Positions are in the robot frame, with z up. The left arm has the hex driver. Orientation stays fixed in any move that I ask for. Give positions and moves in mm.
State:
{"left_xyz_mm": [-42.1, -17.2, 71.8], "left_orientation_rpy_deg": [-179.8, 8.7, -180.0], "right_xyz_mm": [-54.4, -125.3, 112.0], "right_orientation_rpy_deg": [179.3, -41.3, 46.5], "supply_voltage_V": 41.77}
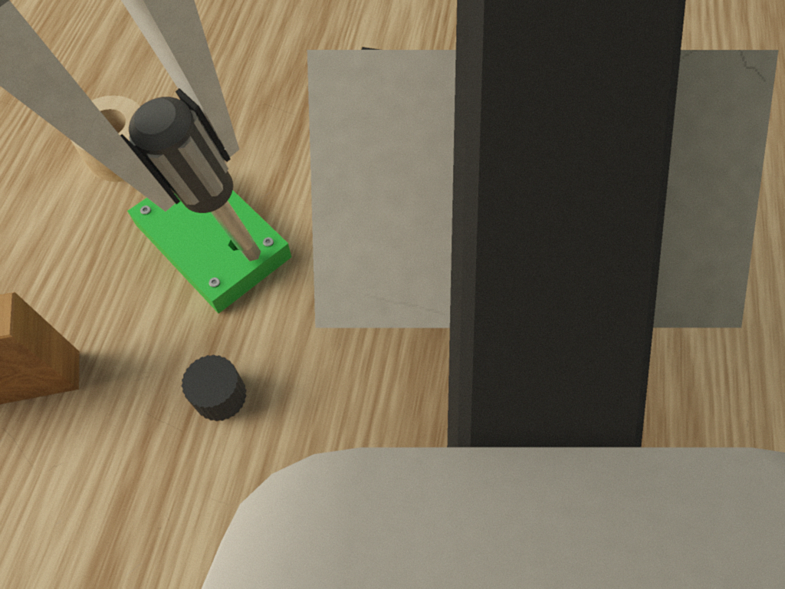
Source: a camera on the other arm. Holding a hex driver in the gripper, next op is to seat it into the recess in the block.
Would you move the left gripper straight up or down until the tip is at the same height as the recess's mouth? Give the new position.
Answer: [-42.1, -17.2, 67.6]
